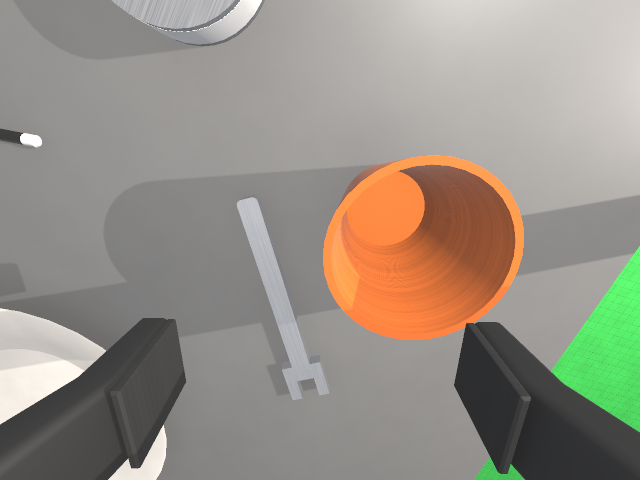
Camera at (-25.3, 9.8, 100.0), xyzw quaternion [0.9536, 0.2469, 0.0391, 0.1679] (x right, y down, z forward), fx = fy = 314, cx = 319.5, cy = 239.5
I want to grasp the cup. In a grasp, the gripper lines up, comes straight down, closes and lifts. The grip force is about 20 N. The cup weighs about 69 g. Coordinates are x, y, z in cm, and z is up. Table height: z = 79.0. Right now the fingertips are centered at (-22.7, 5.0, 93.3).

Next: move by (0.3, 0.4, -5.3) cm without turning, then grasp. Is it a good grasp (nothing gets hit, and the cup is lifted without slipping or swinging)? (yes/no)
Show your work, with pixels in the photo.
Open fingertips: (245, 260) and (419, 262)
Their height above the table: 9.0 cm
Way in: clear.
Between the pads: nothing. They close 0.4 cm short of it.
Answer: no
